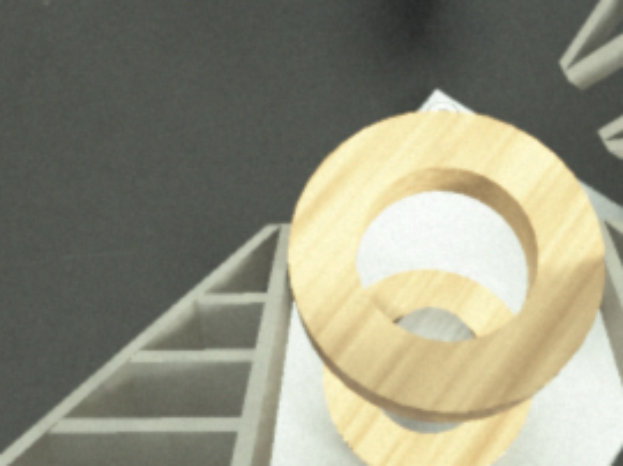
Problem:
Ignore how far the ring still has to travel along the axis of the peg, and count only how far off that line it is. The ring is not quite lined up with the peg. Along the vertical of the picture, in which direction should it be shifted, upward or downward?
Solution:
Downward
